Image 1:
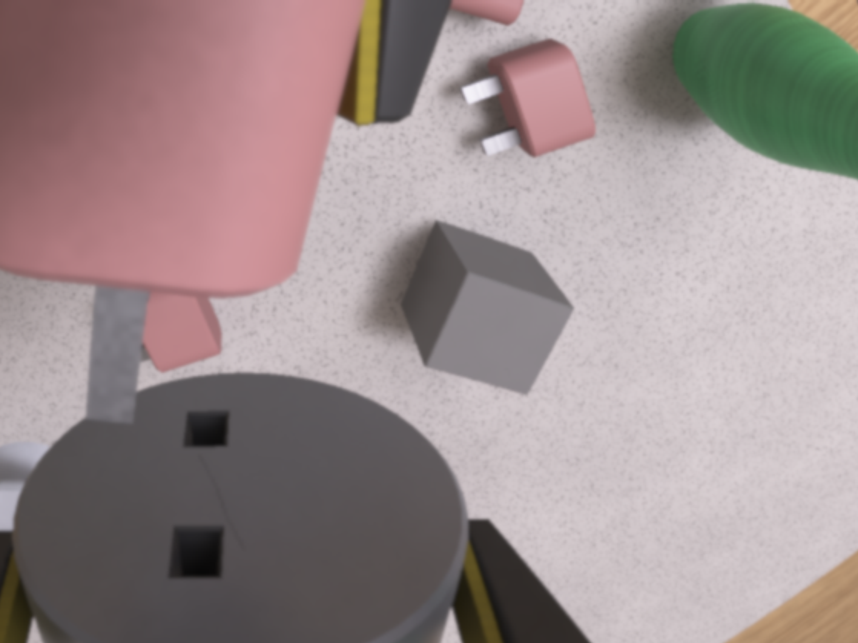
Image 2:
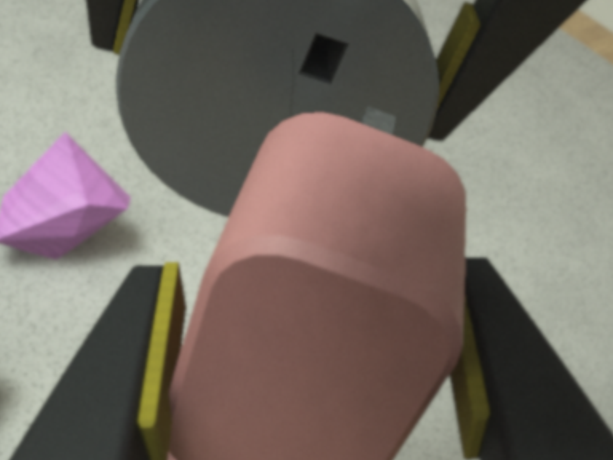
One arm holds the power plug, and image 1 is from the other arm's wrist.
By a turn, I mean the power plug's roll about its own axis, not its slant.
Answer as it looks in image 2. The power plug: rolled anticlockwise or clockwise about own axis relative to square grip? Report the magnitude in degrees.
clockwise, 19.0°
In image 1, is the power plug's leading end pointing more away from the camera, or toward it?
away
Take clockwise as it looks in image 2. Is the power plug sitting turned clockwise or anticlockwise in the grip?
clockwise
